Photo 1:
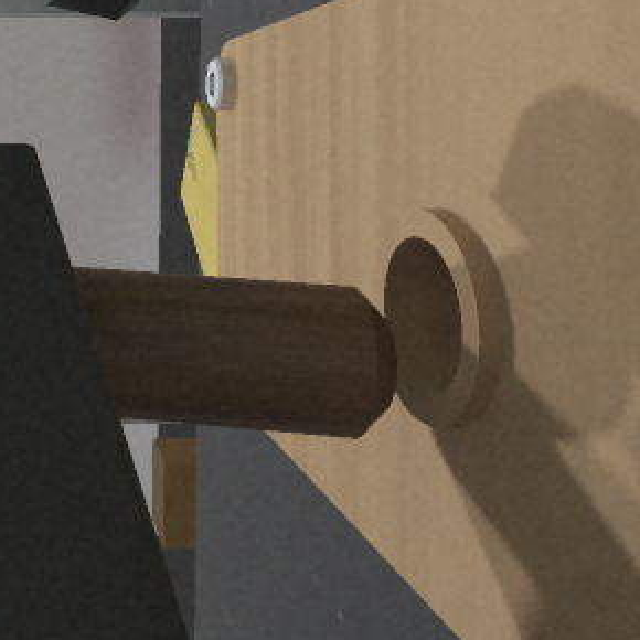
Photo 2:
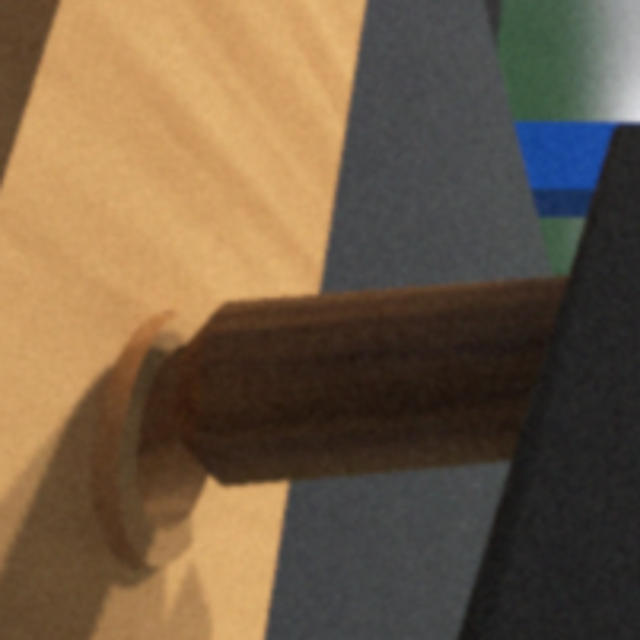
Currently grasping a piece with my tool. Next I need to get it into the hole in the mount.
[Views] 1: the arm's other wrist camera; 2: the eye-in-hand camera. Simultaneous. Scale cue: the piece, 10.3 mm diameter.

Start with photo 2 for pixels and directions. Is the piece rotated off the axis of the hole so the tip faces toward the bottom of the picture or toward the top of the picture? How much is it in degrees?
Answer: Down, 5°

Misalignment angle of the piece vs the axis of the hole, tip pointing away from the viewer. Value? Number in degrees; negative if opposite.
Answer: -5

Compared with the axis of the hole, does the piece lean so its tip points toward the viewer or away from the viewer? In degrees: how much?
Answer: Toward, 5°

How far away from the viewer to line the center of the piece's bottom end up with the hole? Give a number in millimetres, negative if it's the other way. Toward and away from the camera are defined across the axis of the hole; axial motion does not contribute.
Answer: +3

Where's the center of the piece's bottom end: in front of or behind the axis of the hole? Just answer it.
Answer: In front

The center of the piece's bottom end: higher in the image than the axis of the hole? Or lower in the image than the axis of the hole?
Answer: Higher

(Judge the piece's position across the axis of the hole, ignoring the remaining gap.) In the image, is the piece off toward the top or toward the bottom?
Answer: Top

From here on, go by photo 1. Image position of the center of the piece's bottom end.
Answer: (379, 363)

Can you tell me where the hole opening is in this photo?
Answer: (419, 315)

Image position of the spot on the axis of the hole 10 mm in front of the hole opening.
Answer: (271, 315)

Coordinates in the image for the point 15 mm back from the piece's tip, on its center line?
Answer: (160, 345)

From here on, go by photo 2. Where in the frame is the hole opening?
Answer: (181, 434)

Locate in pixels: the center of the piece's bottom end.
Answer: (196, 394)

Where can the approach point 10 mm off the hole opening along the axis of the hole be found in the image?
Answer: (348, 435)

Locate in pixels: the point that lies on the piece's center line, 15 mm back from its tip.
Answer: (461, 373)

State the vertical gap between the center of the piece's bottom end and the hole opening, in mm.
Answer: 2 mm

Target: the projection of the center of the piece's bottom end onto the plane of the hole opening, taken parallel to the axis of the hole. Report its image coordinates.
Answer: (160, 394)

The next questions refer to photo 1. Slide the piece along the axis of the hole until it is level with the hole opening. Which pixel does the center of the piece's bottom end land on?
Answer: (409, 363)
